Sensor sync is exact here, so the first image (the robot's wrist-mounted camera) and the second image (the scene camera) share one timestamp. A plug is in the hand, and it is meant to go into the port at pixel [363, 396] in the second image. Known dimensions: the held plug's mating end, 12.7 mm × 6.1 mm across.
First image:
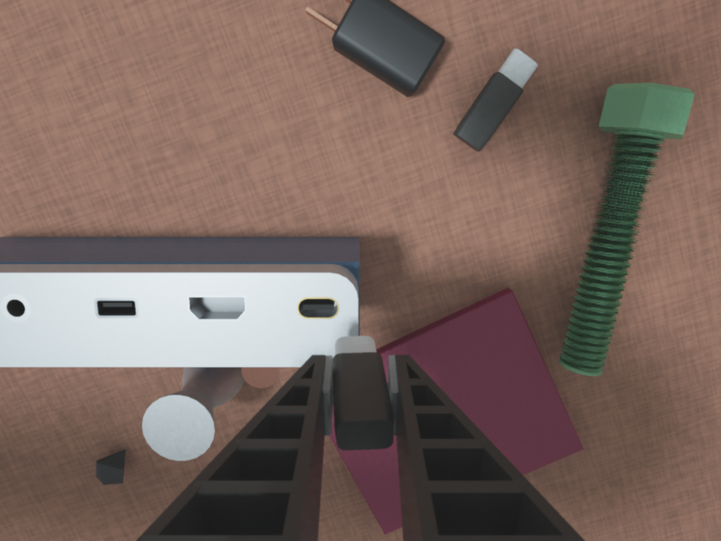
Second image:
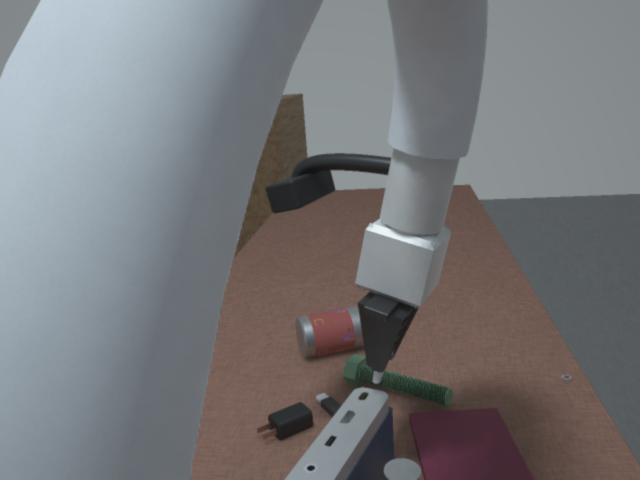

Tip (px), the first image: [354, 344]
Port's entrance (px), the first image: [318, 308]
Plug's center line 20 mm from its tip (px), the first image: [359, 380]
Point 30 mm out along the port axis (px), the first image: [309, 339]
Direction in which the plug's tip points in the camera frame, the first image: [-0.07, -0.38, 0.92]
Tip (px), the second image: [377, 380]
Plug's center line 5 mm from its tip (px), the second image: [378, 375]
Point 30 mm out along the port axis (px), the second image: [361, 365]
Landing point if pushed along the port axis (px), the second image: [377, 390]
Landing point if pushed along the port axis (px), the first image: [355, 332]
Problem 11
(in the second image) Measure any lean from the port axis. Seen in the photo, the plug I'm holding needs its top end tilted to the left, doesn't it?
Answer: Yes
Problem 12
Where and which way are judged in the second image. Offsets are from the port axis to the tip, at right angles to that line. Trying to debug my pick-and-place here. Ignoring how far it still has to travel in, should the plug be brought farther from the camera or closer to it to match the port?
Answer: Closer
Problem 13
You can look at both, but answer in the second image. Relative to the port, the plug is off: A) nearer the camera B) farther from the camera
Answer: B
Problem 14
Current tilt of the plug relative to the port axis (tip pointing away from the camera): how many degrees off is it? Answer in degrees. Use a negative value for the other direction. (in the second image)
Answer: 0
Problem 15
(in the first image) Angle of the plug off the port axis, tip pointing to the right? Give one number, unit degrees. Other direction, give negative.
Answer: -5
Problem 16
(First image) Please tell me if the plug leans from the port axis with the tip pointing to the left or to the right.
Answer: Left
